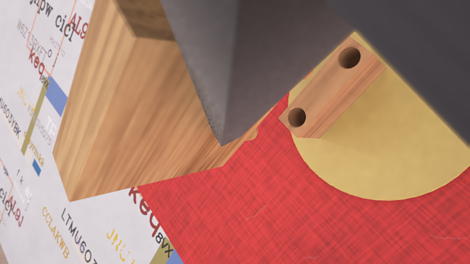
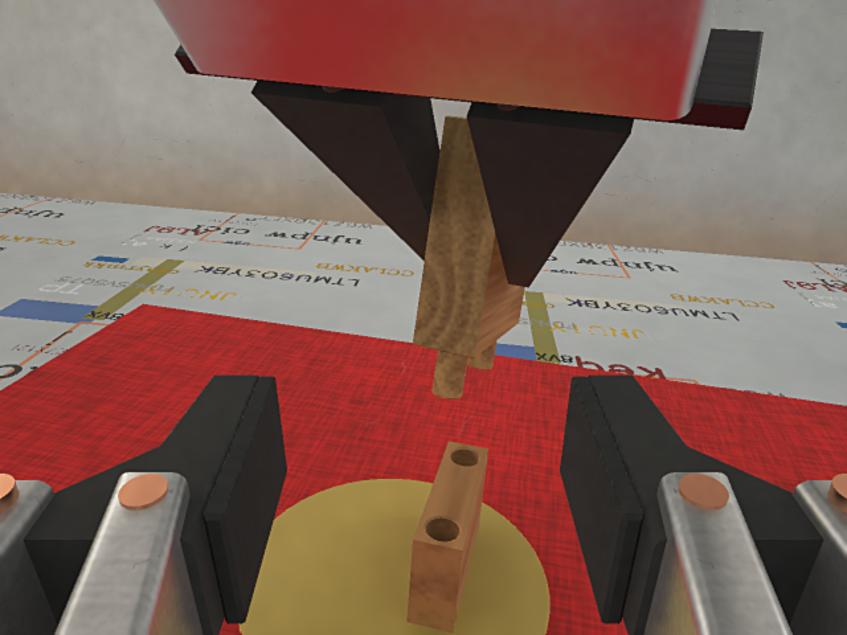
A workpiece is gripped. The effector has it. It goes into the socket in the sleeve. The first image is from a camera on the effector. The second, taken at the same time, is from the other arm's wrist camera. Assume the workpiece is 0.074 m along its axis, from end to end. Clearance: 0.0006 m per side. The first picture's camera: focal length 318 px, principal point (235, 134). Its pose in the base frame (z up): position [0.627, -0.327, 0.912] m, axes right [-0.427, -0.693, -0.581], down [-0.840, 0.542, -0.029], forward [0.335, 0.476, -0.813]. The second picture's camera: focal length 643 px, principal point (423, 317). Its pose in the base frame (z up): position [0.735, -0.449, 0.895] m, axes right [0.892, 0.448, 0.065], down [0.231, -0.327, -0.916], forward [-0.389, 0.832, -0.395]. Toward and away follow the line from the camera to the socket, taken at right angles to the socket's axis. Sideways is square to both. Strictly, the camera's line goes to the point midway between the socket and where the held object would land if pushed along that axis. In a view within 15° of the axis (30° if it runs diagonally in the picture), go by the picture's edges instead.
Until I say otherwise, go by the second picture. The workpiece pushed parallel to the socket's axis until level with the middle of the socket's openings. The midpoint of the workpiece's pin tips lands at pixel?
(455, 467)

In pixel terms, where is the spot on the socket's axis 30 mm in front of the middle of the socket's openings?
(463, 406)

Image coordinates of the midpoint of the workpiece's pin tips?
(464, 379)

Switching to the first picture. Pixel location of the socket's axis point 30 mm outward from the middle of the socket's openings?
(293, 77)

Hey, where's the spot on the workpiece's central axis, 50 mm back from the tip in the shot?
(168, 106)

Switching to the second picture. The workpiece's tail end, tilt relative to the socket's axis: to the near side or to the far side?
far side

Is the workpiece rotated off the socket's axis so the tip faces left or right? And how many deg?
left, 3 degrees

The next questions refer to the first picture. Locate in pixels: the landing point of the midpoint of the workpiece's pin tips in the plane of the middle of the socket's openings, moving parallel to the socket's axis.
(308, 109)

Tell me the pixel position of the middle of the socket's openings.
(321, 88)

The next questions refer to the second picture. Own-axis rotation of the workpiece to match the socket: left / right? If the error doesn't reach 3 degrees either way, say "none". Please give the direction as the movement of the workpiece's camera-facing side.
right

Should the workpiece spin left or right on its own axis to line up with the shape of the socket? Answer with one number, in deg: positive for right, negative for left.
7

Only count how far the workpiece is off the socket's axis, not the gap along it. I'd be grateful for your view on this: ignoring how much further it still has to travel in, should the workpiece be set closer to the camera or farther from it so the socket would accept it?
closer

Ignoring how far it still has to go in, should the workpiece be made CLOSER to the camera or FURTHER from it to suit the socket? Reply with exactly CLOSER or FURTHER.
CLOSER

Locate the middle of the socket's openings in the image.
(454, 489)

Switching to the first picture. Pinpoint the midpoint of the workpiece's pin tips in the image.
(275, 101)

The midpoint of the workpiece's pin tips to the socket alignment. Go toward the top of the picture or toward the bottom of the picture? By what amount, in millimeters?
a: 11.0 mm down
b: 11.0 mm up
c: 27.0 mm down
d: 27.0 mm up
b

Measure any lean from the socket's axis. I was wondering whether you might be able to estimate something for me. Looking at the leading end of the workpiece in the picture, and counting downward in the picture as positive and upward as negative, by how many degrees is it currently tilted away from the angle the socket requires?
-10°

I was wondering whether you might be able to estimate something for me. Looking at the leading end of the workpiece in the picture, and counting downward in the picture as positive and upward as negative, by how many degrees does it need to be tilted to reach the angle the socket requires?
+10°

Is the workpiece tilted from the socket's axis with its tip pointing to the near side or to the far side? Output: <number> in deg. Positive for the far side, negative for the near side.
-7
